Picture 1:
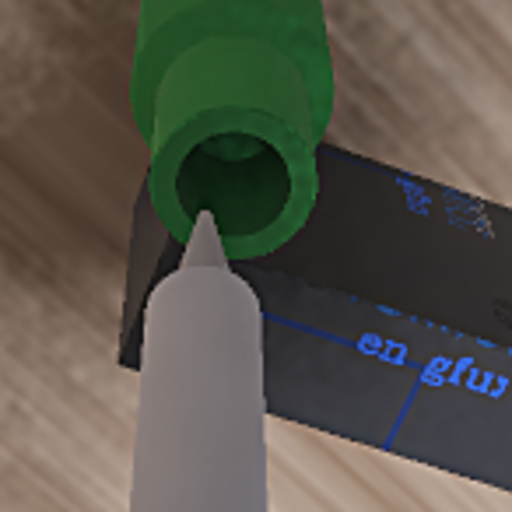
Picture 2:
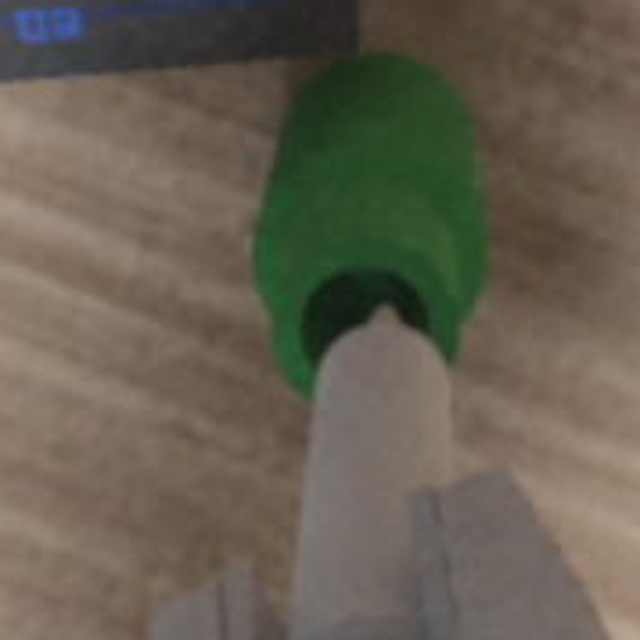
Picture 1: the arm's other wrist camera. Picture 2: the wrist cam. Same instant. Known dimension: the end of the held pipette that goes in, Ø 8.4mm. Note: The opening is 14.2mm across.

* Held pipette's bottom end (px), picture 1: [205, 217]
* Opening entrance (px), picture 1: [233, 185]
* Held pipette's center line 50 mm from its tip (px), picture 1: [200, 438]
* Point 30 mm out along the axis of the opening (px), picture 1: [234, 299]
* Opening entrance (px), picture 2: [364, 330]
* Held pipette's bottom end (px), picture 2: [385, 312]
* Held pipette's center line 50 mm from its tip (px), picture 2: [379, 474]
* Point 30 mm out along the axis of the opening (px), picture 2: [359, 418]
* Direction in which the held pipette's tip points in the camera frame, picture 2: [0.11, -0.38, 0.92]
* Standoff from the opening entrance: 4.7 mm
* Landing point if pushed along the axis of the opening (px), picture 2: [385, 300]
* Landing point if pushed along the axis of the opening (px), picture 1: [205, 200]
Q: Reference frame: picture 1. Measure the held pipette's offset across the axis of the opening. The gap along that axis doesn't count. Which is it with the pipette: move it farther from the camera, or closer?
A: Move it closer to the camera, 2.1 mm.
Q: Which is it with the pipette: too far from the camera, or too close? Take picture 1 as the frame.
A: Too far from the camera, 2.1 mm.
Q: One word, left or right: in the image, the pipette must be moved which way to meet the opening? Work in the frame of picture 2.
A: left
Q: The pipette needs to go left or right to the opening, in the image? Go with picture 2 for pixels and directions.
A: Left
